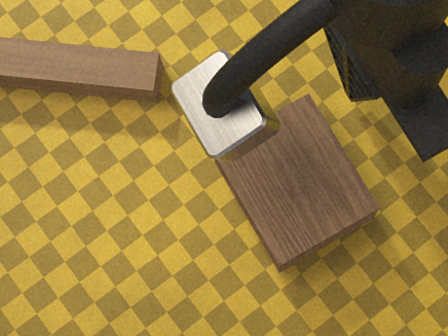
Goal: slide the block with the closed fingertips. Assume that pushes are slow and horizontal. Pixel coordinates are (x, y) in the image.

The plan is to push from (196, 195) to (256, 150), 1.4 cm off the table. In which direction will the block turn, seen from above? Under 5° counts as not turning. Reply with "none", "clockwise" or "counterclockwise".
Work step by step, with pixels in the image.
In the image, it goes mostly right.
The center of mass is at (293, 184).
The push's line passes above the center of mass.
Pushing right, above the center of mass, turns it clockwise.
Answer: clockwise
